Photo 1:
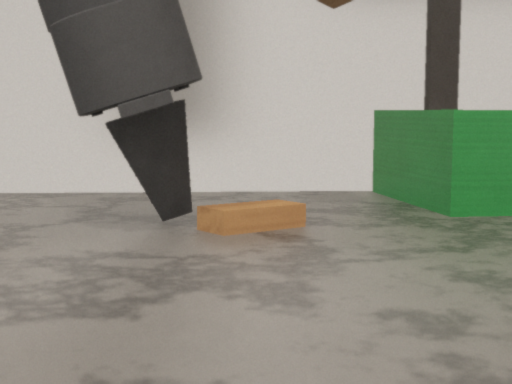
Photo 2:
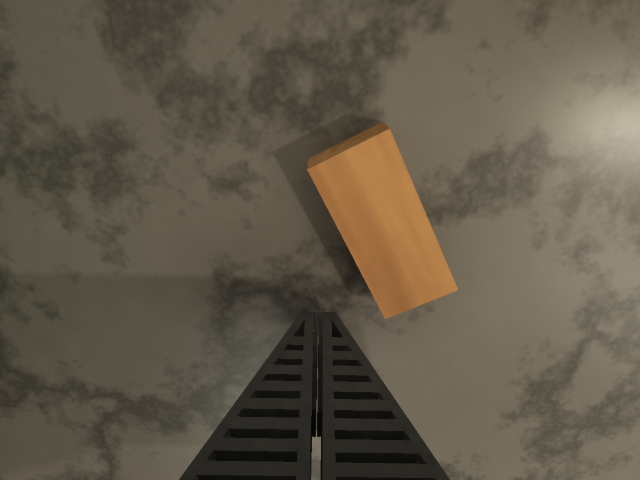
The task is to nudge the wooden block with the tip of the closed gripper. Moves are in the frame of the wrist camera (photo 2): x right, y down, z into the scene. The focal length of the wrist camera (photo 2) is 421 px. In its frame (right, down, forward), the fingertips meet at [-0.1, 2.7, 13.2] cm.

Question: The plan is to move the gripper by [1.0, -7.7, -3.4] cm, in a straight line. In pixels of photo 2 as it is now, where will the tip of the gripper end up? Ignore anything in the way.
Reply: [358, 27]

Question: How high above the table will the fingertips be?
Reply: 0.4 cm

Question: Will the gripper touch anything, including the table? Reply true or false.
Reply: true

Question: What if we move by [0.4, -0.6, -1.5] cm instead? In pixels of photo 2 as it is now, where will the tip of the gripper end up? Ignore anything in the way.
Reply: [330, 317]
